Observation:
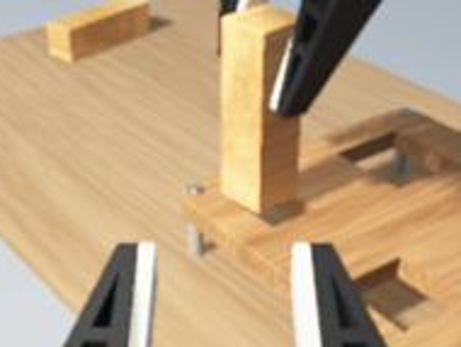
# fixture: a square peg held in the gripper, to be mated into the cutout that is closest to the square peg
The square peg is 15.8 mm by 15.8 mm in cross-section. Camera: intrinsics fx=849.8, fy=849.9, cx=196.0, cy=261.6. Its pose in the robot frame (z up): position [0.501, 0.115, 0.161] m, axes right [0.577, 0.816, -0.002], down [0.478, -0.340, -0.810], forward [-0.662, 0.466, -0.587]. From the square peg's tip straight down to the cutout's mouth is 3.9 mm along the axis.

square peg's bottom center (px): (259, 195)
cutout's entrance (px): (276, 206)
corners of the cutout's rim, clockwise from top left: (237, 202), (279, 186), (315, 209), (272, 227)
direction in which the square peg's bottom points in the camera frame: [0.02, 0.81, 0.58]
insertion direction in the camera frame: [0.00, 0.81, 0.59]
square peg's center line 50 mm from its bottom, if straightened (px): (267, 34)
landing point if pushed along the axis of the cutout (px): (258, 206)
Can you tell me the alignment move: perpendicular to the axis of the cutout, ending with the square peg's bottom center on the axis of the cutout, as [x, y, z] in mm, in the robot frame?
[3.1, 4.3, 0.0]
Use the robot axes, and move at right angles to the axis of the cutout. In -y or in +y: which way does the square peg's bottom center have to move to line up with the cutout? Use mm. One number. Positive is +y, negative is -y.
4
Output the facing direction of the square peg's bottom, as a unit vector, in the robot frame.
[0.02, 0.01, -1.00]
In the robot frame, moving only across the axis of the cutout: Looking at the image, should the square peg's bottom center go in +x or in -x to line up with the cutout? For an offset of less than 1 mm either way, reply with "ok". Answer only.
+x
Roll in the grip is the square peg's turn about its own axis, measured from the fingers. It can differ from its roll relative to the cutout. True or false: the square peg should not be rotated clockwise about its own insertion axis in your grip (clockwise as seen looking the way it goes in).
False
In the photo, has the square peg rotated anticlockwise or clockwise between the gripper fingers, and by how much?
It has rotated 8° anticlockwise between the fingers.
